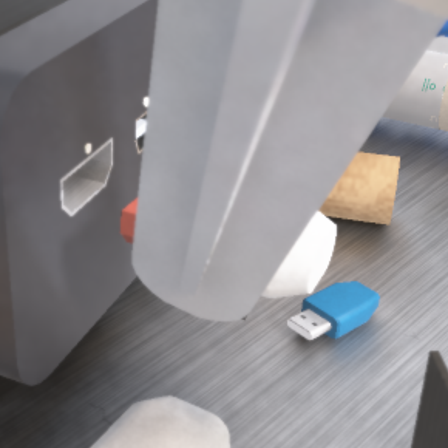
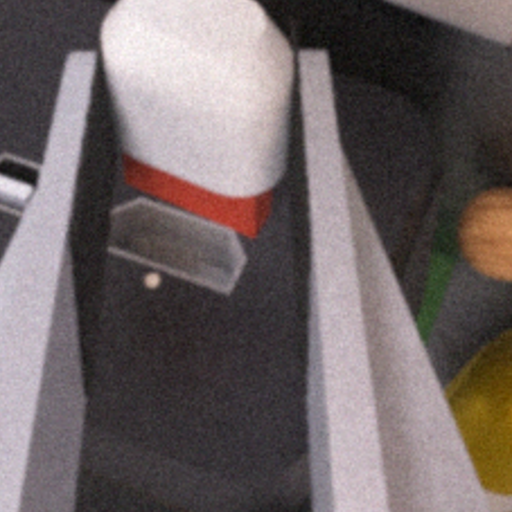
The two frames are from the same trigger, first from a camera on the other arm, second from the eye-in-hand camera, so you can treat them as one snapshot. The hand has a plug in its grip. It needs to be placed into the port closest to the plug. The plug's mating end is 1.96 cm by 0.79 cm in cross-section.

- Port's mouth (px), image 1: x=88, y=179
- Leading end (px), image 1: x=142, y=209
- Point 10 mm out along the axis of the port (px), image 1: x=131, y=189
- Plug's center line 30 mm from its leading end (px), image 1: x=290, y=249
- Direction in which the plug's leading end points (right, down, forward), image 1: [-0.89, -0.25, 0.38]
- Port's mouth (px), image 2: x=173, y=241
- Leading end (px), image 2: x=203, y=189
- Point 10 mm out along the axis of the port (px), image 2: x=169, y=202
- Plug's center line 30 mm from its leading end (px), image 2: x=196, y=44
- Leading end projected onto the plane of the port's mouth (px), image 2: x=206, y=247
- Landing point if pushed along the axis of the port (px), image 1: x=76, y=193
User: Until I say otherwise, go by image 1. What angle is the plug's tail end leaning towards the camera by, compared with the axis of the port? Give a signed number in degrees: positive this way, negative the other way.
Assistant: -1
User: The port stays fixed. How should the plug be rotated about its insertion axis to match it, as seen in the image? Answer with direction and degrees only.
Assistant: counterclockwise 5 degrees
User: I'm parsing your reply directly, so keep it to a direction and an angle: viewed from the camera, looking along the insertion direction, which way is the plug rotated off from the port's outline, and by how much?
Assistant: clockwise 5°
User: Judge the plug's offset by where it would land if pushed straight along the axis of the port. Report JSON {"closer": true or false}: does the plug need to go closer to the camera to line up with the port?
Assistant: {"closer": false}
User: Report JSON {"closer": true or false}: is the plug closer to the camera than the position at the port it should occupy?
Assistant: {"closer": true}
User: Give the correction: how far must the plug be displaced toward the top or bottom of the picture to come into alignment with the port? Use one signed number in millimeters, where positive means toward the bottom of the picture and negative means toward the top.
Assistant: -3.3 mm
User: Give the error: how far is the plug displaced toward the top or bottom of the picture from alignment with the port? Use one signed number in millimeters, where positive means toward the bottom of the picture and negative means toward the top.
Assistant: +3.3 mm
